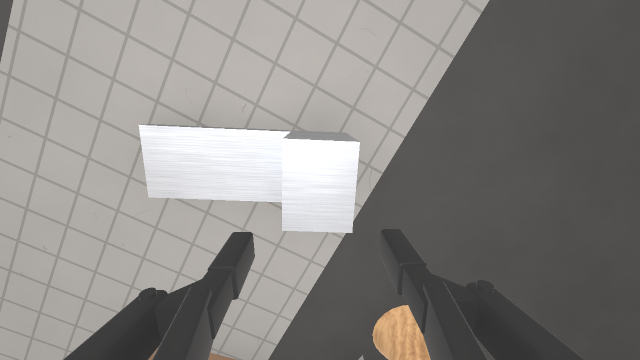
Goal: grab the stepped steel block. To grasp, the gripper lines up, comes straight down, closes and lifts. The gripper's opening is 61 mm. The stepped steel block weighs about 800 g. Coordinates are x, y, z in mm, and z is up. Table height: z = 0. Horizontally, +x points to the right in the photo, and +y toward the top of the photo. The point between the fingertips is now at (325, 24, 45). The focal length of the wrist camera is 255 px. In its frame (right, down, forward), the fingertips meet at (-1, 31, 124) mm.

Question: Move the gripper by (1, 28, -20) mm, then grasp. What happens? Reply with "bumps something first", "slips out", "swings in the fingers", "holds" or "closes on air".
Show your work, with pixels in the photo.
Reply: Open fingertips: (261, 179) and (376, 177)
Their height above the table: 25 mm
Way in: clear.
The fingers overlap it by 23 mm from their tips.
Width at the pads: 33 mm
Once gripped, the pads press on it head-on.
Weight: about 800 g
Center of mass: (281, 170), 21 mm horizontally from the middle of where it's gripped
The pads can hold that.
Answer: holds

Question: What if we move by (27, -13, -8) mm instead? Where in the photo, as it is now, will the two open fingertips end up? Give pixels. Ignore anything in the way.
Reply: (310, 259) and (425, 257)

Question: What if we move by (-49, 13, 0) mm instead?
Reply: (147, 222) and (278, 219)
